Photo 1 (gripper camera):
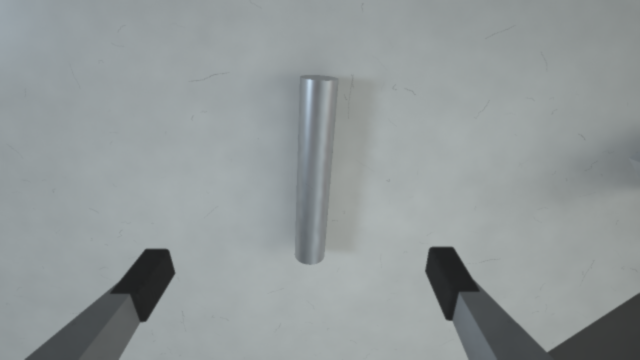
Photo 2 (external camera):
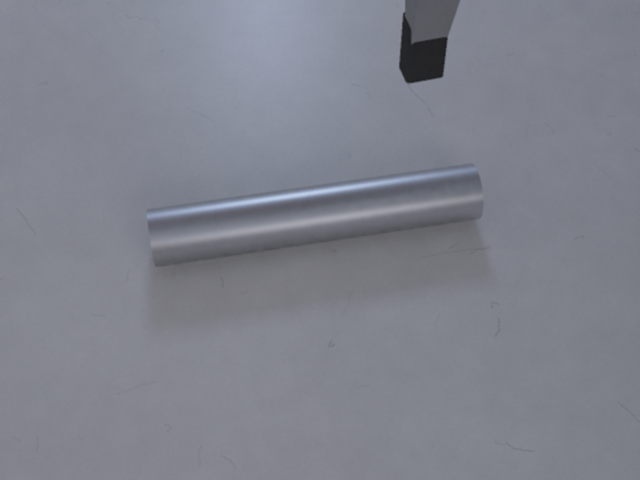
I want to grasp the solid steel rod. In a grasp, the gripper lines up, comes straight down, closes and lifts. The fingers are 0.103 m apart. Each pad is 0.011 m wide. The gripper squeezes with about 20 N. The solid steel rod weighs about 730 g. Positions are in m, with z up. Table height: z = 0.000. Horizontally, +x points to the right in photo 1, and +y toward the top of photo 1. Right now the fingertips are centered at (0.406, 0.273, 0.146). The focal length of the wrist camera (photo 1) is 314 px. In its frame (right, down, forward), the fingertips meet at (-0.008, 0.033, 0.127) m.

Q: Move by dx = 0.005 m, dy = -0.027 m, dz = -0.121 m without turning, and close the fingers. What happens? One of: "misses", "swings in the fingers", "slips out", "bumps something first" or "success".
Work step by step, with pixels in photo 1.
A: Open fingertips: (251, 186) and (381, 185)
Their height above the table: 0.025 m
Way in: clear.
The fingers overlap it by 0.003 m from their tips.
They meet a corner or a slope.
That's too steep for friction to hold.
Answer: slips out

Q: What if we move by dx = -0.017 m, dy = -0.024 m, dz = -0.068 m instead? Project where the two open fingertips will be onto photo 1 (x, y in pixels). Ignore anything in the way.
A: (199, 220) and (361, 219)

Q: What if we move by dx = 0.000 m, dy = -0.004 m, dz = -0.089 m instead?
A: (231, 177) and (385, 176)
